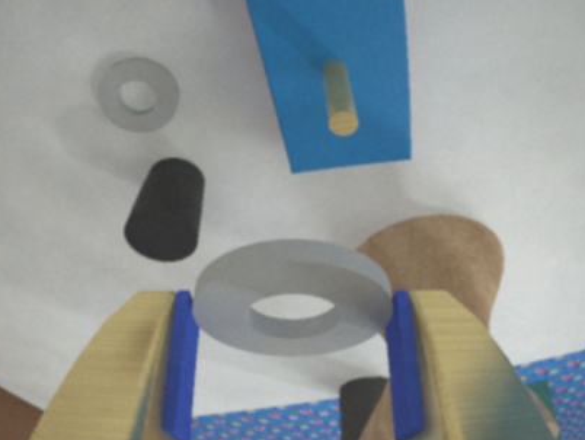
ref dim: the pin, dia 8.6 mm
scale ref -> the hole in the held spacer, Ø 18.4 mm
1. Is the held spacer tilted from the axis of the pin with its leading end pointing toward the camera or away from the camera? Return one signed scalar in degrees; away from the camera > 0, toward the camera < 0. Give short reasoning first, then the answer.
Leading end at (292, 297)
10 mm back along its center line: (292, 344)
If it were straight, that would be at (292, 341)
The difference has a component of 2.6 px away from the camera
At about 2.72 px/mm, that's 2.6 / 2.72 = 1.0 mm
Its tail end leans asin(1.0 / 10) = 6° that way, so its leading end points toward the camera
=> -6
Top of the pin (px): (343, 123)
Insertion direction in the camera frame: [0.01, -0.83, 0.56]
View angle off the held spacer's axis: 60°
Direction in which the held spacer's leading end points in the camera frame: [0.00, -0.88, 0.48]
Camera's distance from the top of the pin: 13.4 cm
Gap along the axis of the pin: 63.3 mm
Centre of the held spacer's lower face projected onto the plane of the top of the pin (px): (293, 122)
